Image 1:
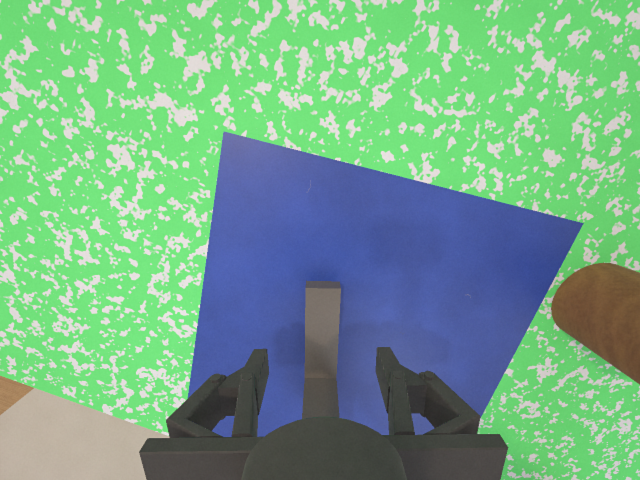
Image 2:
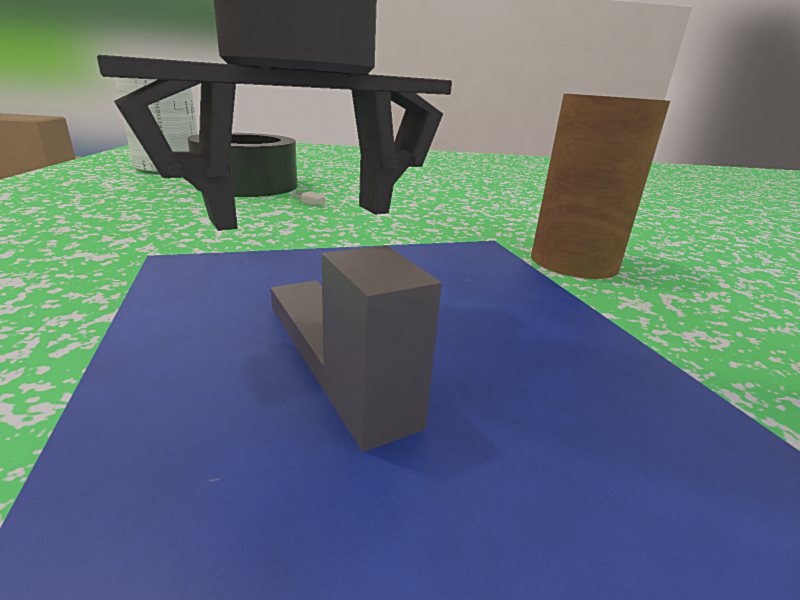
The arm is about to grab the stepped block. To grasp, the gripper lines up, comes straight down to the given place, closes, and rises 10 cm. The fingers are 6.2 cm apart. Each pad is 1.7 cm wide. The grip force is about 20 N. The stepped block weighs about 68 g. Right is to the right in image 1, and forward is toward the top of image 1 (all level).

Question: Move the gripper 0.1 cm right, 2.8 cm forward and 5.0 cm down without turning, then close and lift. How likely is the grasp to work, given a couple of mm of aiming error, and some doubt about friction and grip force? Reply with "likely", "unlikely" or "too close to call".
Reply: likely

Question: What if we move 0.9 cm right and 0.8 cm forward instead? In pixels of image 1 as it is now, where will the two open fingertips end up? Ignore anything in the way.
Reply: (283, 349) and (393, 348)

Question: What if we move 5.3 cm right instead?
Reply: (360, 361) and (468, 359)

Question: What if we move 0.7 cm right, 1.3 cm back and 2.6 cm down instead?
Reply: (287, 349) and (378, 348)

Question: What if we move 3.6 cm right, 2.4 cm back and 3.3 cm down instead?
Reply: (328, 357) and (415, 356)

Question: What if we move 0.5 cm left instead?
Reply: (260, 361) and (368, 359)

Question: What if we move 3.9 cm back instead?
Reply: (271, 414) and (372, 413)
